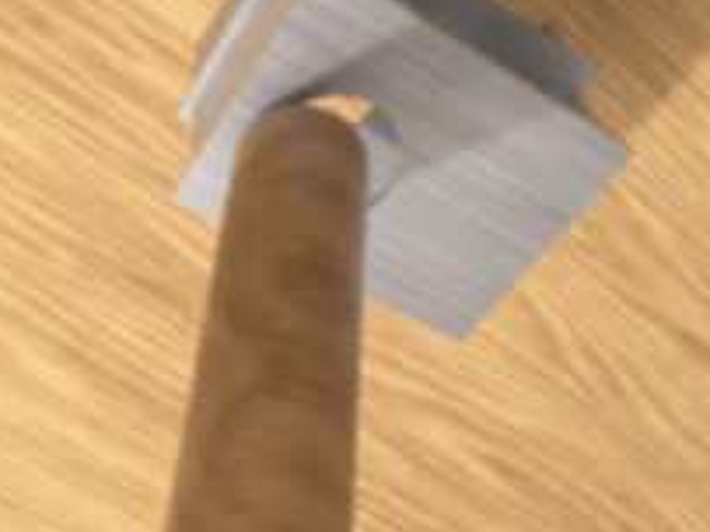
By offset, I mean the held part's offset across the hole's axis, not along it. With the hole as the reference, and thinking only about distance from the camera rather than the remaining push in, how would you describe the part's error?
Closer to the camera than the target
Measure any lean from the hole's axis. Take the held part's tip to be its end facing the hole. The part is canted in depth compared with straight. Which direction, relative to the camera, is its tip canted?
Away from the camera
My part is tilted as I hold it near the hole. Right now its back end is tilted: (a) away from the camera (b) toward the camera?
b
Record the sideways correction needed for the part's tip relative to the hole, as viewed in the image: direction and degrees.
Left, 5.9°
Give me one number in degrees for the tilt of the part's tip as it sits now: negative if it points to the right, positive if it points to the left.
-5.9°
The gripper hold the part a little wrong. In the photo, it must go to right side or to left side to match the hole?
Right side
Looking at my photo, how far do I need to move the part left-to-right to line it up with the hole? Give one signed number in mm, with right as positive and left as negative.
+5.6 mm
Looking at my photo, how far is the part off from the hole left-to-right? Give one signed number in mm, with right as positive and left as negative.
-5.6 mm
